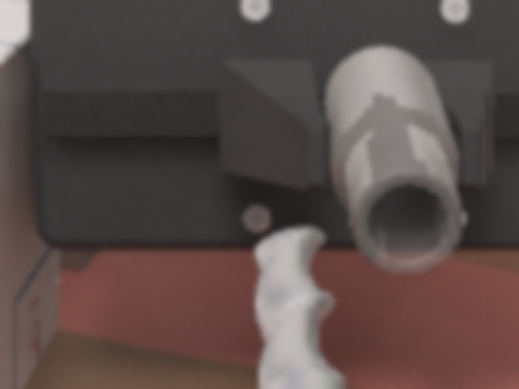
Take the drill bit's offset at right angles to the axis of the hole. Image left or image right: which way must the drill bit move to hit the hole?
Image right
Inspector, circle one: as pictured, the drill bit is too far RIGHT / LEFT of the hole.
Left
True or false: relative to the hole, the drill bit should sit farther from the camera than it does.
True
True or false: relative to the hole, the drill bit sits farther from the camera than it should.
False
